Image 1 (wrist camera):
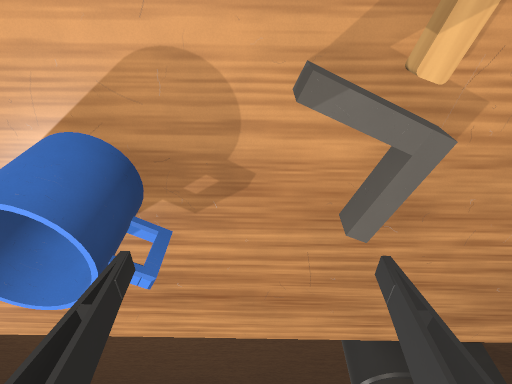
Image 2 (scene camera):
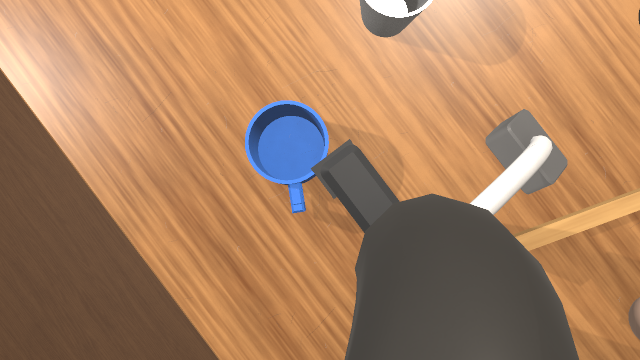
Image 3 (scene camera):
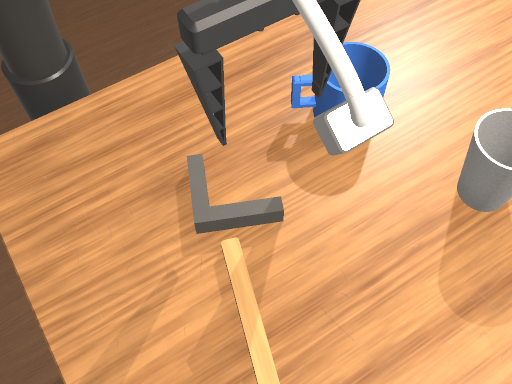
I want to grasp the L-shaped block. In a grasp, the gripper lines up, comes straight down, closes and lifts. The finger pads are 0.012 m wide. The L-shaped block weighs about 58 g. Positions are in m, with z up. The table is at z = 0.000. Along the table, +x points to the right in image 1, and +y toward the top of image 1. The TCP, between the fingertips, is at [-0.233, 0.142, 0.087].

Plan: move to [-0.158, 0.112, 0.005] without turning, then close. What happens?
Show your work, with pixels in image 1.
Open fingertips: [286, 203] and [437, 206]
Their height above the table: 0.005 m
Way in: clear.
The fingers overlap it by 0.018 m from their tips.
Width at the pads: 0.023 m
Once gripped, the pads press on it head-on.
Weight: about 58 g
Center of mass: [377, 151], 0.047 m horizontally from the middle of where it's gripped
The pads can hold that.
Answer: It's held firmly, and lifts cleanly.

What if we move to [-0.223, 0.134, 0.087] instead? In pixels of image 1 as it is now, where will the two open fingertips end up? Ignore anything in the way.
[157, 272] and [395, 276]

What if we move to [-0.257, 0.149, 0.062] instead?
[98, 212] and [316, 216]
